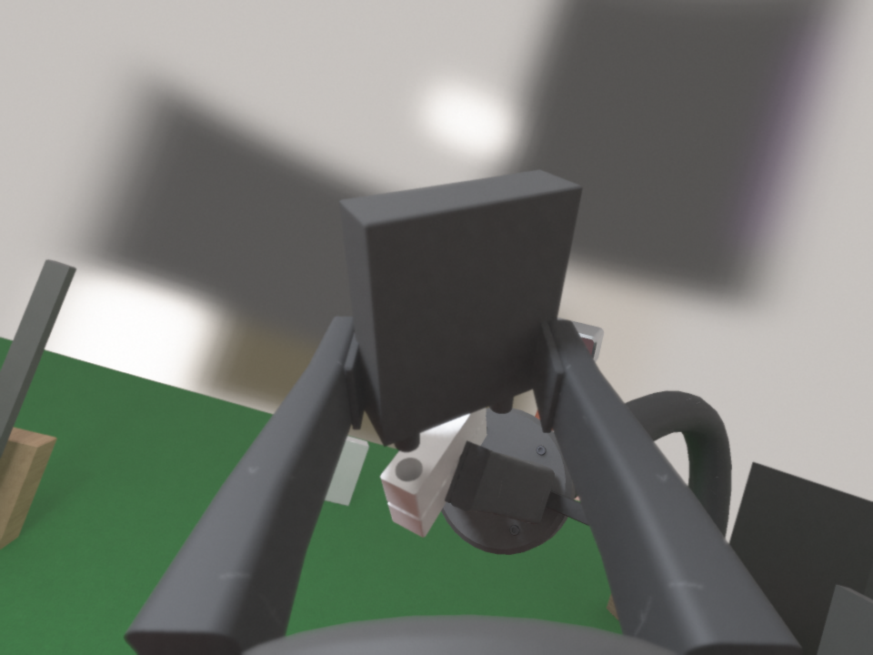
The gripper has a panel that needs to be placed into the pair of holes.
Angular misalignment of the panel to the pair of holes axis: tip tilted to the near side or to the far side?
Near side
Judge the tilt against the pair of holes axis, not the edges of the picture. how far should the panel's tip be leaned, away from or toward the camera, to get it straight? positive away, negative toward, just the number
+2°
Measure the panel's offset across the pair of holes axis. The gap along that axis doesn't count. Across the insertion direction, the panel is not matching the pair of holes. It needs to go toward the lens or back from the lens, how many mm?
Back from the lens, 3 mm.
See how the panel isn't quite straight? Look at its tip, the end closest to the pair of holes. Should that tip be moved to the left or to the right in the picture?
Right
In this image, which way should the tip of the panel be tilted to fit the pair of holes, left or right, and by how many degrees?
Right, 6 degrees
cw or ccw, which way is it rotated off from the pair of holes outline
cw
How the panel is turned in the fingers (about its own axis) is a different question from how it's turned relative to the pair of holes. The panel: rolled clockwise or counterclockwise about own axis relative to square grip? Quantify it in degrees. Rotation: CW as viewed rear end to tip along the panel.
Counterclockwise, 29 degrees
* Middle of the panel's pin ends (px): [455, 424]
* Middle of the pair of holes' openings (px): [437, 429]
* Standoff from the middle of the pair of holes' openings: 0.6 cm
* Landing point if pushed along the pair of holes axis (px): [457, 435]
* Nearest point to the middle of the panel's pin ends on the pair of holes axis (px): [435, 418]
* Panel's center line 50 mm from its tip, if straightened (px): [443, 296]
